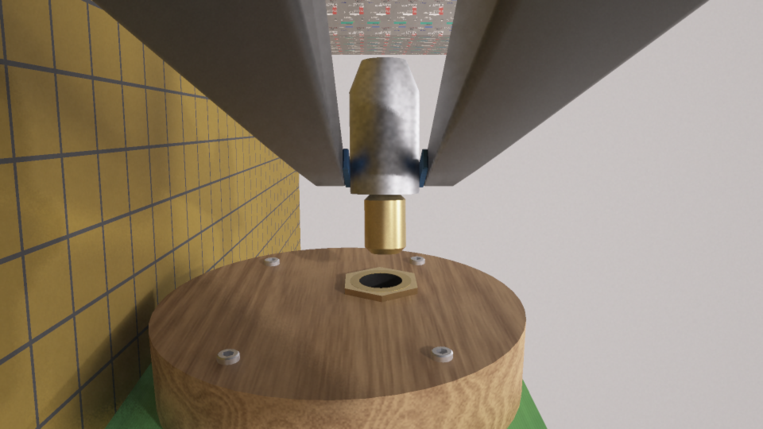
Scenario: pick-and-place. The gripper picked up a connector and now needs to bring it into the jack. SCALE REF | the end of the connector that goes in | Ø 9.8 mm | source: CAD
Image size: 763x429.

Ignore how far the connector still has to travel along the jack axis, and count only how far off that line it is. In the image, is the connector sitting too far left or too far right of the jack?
Right
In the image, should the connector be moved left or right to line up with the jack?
Left
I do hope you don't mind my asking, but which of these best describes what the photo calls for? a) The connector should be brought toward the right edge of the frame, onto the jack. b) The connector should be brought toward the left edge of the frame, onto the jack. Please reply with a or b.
b
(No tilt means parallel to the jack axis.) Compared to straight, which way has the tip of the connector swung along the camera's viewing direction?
Toward the camera
